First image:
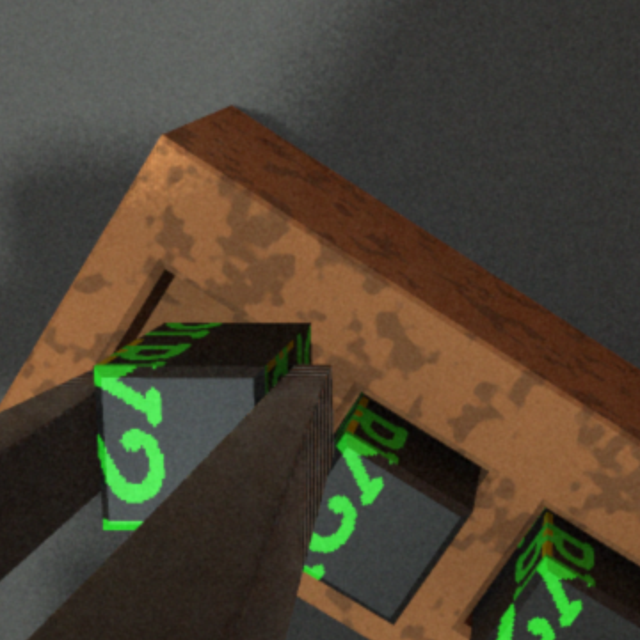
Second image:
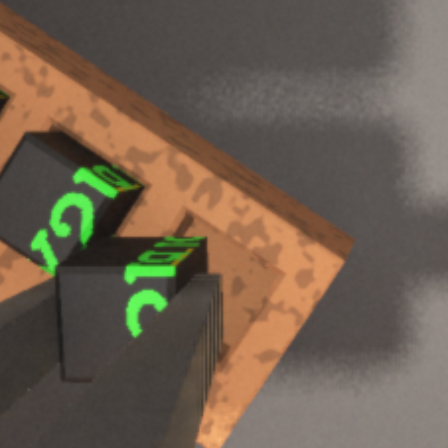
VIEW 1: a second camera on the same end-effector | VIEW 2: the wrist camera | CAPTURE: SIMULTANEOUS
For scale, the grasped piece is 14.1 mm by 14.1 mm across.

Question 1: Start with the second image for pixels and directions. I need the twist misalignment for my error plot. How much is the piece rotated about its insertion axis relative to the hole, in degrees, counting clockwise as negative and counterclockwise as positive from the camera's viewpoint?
33.7°

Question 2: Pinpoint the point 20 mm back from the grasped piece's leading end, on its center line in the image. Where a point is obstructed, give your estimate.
[120, 321]

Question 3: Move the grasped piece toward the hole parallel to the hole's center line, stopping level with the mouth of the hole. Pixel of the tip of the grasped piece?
[162, 283]

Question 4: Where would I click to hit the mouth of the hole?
[202, 290]

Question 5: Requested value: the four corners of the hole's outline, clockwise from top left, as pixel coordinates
[185, 213], [278, 275], [218, 365], [126, 304]

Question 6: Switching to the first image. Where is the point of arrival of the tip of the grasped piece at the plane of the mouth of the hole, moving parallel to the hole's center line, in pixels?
[247, 385]

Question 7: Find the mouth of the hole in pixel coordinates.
[191, 376]

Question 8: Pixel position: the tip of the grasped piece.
[242, 392]

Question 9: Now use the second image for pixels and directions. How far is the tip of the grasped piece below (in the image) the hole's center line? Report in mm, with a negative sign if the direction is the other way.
-0.9

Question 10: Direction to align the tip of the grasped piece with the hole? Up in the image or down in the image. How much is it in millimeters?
down, 0.9 mm

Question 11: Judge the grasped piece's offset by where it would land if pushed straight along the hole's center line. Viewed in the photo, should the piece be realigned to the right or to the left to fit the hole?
Right

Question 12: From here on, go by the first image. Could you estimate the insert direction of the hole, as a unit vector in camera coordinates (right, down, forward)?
[0.00, -0.25, 0.97]

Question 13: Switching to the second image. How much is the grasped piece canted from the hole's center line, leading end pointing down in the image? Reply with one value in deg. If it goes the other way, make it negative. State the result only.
-3.9

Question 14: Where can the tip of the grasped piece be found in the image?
[159, 286]

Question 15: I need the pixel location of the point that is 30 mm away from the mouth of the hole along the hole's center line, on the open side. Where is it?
[149, 330]

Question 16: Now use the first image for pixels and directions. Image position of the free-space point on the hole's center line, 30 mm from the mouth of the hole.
[96, 480]

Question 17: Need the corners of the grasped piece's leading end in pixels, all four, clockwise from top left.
[175, 329], [304, 329], [308, 454], [181, 453]
